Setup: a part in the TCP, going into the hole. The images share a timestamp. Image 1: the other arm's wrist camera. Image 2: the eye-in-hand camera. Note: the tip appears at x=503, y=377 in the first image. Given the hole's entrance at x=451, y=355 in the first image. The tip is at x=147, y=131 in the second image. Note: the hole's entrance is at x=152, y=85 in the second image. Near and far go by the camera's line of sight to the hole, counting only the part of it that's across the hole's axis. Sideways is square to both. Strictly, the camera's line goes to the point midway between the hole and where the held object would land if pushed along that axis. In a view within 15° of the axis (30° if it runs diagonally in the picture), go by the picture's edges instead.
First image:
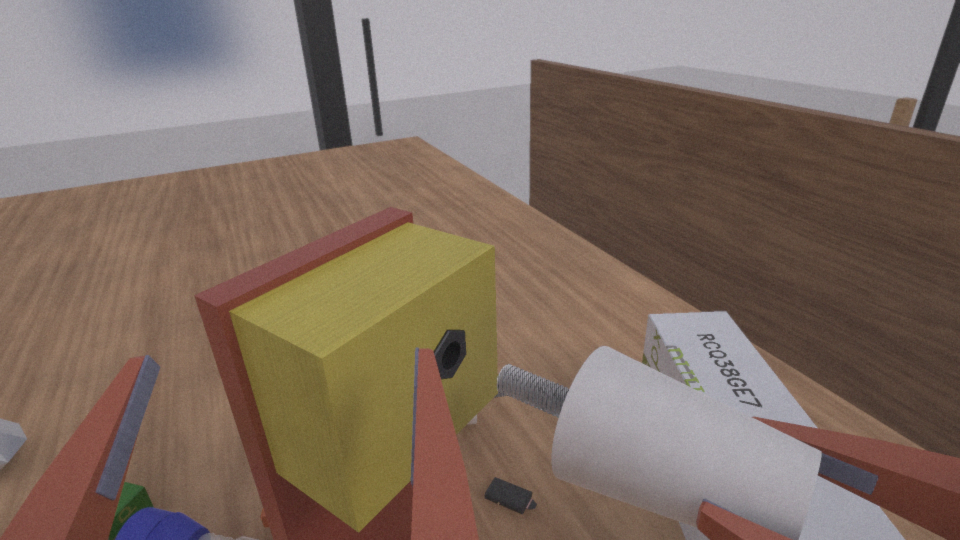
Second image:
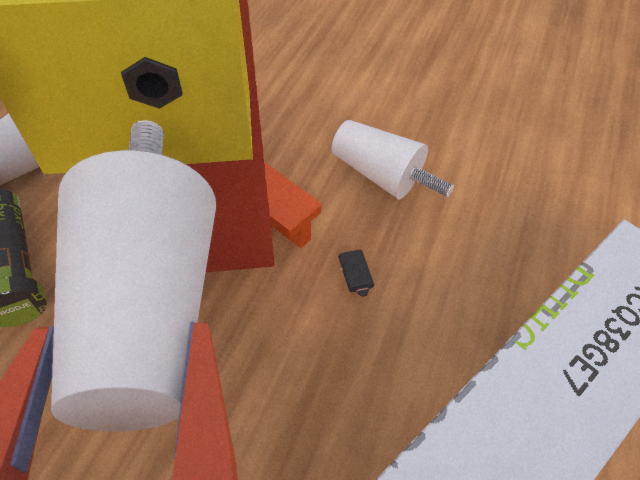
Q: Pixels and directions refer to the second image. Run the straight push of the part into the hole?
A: Yes. It's lined up and straight, so push it straight in.
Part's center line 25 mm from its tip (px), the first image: x=590, y=414
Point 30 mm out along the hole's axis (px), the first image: x=544, y=394
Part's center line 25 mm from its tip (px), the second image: x=139, y=209
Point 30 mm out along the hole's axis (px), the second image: x=143, y=167
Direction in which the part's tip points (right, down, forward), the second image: [-0.11, -0.81, 0.58]
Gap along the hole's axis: 17.8 mm
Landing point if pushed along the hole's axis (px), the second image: x=152, y=85
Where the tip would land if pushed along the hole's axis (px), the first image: x=451, y=355
